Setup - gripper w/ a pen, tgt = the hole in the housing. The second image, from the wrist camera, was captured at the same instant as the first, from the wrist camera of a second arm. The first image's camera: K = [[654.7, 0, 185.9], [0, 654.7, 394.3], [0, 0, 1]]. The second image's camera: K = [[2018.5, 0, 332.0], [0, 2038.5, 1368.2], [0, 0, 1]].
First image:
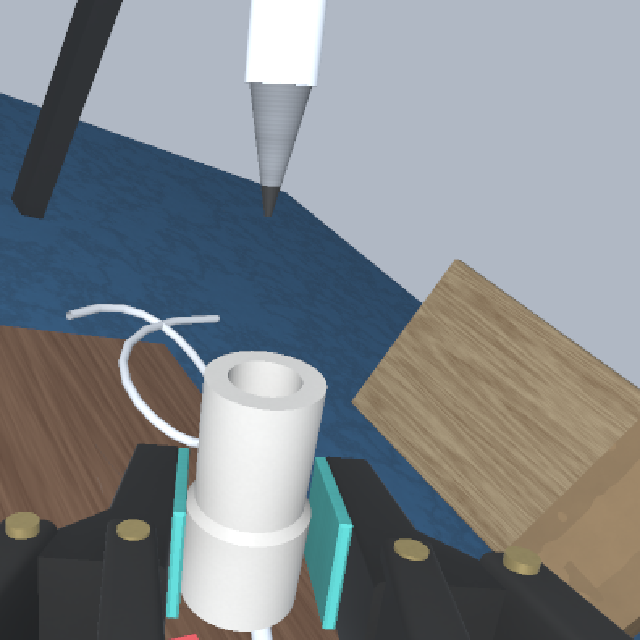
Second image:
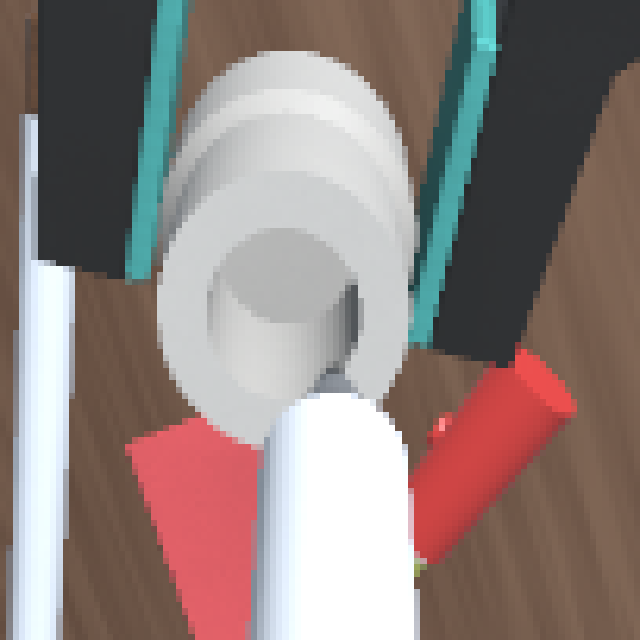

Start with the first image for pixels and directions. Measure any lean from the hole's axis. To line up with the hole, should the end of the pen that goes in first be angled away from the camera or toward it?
away

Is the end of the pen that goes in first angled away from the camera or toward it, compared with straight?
toward

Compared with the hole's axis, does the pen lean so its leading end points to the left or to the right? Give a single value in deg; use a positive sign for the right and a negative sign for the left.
1.4

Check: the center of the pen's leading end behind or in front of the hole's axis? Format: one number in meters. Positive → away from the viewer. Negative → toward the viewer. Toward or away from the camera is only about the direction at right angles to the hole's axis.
-0.0041

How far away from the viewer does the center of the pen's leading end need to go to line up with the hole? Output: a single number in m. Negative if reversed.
0.0041
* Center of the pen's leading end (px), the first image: (268, 216)
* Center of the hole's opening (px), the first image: (265, 378)
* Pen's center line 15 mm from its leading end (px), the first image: (279, 100)
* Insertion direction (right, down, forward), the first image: [-0.06, 0.86, 0.50]
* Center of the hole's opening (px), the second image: (283, 315)
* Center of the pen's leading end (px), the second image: (333, 370)
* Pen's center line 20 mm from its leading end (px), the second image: (333, 491)
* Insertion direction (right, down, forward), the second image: [-0.01, -0.65, 0.76]
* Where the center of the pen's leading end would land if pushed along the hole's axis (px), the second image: (331, 273)
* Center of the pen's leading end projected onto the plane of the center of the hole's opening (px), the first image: (247, 388)
